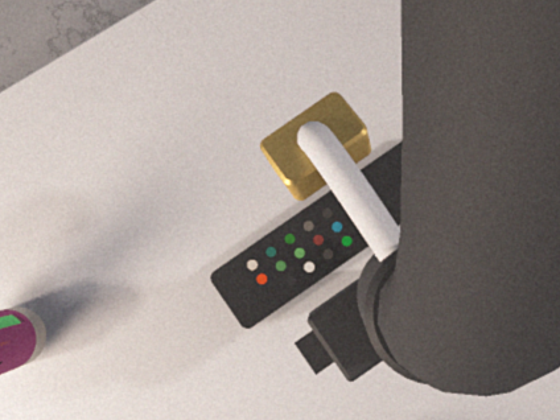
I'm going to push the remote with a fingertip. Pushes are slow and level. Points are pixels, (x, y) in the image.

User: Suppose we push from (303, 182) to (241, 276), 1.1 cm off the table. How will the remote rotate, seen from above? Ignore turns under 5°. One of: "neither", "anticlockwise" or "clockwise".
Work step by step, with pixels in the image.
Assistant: In the image, it goes mostly down.
The center of mass is at (332, 230).
The push's line passes left of the center of mass.
Pushing down, left of the center of mass, turns it counterclockwise.
Answer: anticlockwise
